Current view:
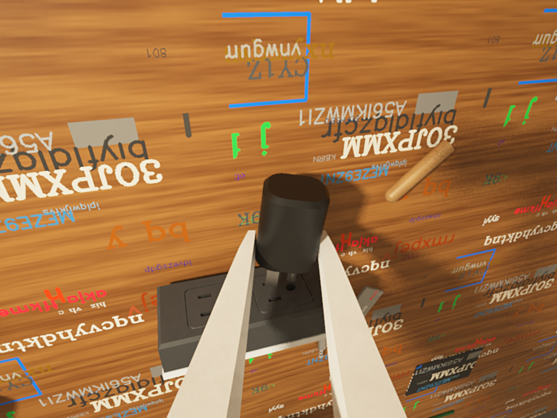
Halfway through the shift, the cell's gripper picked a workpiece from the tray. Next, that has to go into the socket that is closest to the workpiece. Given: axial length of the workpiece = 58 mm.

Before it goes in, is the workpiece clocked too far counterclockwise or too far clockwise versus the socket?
clockwise
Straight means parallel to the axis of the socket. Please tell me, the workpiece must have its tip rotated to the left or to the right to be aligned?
To the right.
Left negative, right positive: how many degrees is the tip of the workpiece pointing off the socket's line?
-7°
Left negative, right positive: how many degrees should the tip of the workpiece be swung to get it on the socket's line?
7°
